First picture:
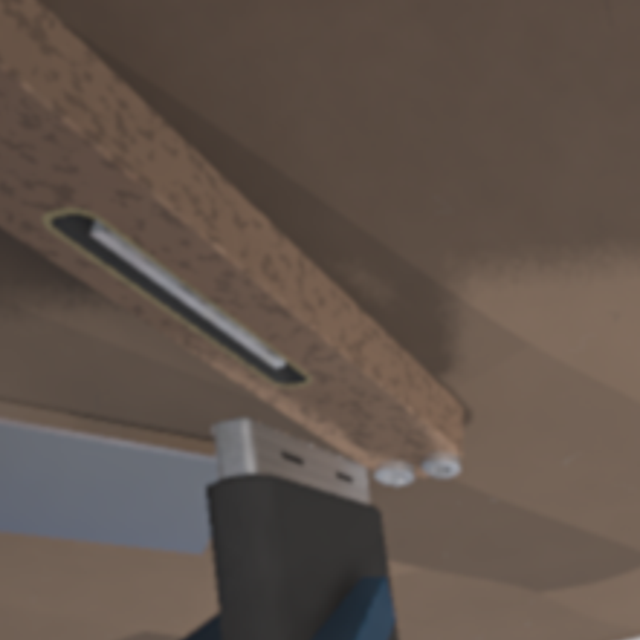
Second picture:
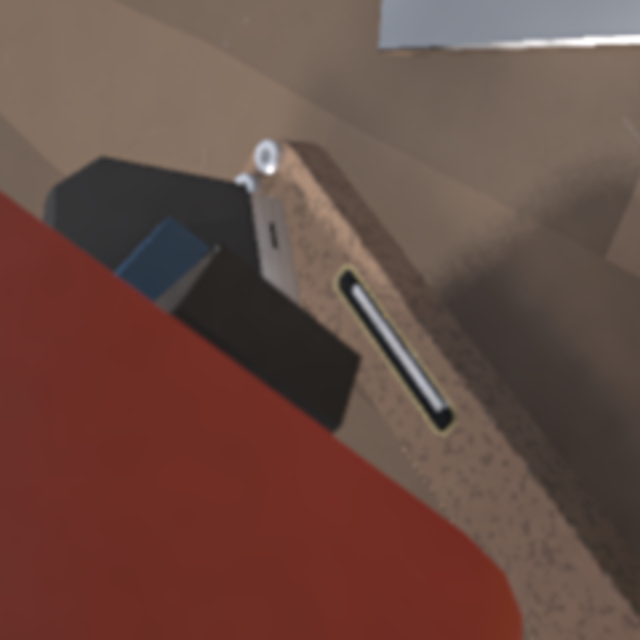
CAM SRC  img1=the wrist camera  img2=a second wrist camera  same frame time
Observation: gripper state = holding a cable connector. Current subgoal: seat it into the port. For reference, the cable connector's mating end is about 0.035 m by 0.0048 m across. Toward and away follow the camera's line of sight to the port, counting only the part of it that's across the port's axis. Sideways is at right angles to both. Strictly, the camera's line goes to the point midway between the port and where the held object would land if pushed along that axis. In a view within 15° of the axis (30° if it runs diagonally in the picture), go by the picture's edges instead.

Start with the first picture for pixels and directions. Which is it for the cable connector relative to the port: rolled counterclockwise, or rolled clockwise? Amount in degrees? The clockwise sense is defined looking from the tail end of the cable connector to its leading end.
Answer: 11 degrees clockwise

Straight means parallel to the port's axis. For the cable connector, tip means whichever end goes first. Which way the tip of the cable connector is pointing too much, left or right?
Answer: It points too much to the left.

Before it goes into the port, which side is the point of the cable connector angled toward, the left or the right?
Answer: It's angled toward the left.

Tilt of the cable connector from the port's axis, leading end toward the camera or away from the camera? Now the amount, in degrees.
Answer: 10 degrees toward

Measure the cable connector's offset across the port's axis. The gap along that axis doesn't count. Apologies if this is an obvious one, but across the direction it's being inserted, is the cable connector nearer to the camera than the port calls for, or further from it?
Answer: further

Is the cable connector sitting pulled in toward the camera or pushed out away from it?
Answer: Pushed out away from the camera, 12.1 mm.

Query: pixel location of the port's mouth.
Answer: (199, 313)

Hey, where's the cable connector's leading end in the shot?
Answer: (300, 448)

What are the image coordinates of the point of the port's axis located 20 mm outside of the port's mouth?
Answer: (168, 450)

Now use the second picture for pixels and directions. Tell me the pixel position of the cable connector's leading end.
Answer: (290, 281)

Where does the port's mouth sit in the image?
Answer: (392, 346)

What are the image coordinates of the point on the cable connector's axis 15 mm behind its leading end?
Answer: (206, 273)

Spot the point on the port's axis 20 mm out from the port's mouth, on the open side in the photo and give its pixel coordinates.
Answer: (308, 370)

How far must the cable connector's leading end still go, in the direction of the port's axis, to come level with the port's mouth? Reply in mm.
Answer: 10.9 mm

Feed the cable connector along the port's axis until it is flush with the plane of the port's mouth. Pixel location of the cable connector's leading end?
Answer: (334, 275)

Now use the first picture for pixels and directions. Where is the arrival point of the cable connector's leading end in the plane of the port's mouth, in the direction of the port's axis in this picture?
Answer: (309, 385)

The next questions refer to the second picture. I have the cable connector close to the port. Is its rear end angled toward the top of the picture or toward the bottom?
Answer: Top

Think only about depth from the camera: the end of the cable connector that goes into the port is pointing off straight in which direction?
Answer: Toward the camera

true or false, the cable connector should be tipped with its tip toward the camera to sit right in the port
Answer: false
